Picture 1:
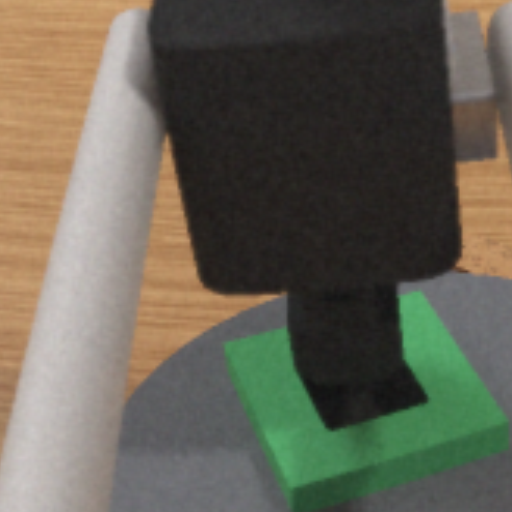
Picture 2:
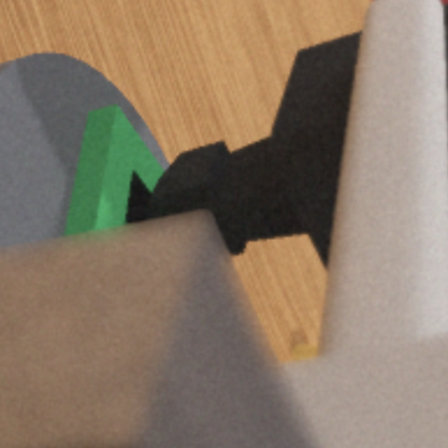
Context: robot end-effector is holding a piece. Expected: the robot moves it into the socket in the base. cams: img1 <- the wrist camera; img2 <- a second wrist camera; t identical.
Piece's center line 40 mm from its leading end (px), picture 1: [312, 84]
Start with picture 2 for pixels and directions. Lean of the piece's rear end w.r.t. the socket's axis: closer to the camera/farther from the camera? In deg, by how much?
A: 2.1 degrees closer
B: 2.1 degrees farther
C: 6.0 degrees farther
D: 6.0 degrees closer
A
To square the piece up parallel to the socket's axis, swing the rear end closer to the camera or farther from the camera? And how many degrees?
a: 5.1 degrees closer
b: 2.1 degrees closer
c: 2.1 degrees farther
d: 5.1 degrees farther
c
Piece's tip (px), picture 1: [352, 360]
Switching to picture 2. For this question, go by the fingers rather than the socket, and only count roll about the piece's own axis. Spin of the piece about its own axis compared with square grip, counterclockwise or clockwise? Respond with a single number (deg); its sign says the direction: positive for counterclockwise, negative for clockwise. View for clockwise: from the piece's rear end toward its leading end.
+0.1
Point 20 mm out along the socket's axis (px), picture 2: [273, 199]
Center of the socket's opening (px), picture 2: [148, 227]
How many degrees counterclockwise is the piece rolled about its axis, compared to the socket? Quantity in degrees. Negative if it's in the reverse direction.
-18.6
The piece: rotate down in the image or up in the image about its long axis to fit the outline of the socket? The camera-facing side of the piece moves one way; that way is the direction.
Down
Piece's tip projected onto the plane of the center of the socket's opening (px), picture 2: [148, 218]
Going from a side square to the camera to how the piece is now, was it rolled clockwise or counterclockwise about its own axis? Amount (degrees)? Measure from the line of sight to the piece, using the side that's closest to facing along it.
Counterclockwise, 28.2 degrees
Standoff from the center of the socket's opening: 3 mm
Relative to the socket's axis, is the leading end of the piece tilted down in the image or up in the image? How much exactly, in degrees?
Down, 2.0 degrees
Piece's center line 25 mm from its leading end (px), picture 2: [318, 172]
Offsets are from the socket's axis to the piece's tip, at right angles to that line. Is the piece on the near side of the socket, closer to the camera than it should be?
No
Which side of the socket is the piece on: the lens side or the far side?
the far side
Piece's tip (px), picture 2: [163, 214]
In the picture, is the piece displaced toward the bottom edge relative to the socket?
No
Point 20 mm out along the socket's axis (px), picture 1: [350, 256]
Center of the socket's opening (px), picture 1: [360, 382]
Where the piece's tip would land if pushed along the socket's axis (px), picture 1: [353, 375]
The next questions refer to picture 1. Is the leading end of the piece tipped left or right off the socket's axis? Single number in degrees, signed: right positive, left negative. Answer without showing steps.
+2.8
